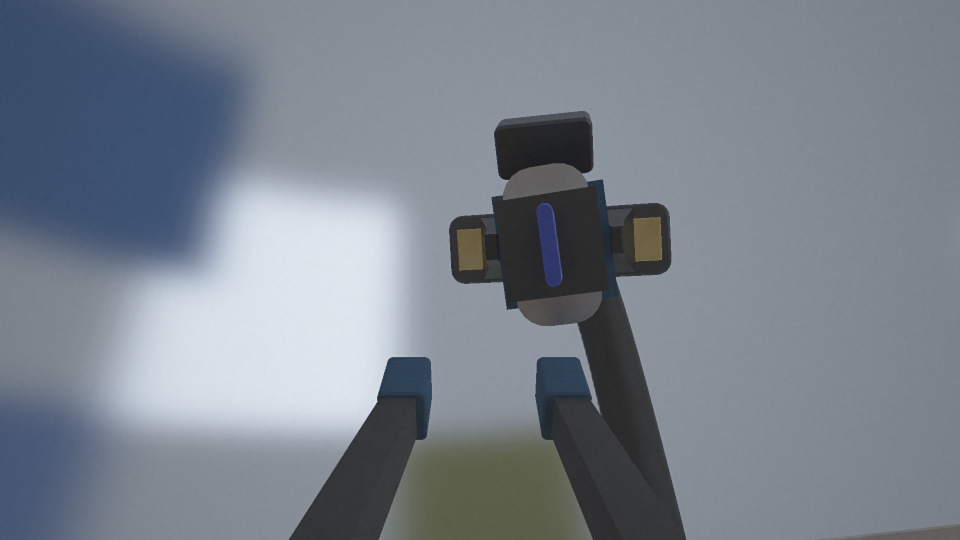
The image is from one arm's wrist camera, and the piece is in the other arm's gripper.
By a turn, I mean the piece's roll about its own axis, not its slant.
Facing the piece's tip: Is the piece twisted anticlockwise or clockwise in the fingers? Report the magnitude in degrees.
5 degrees anticlockwise
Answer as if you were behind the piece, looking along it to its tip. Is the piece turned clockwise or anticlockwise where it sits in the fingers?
Clockwise
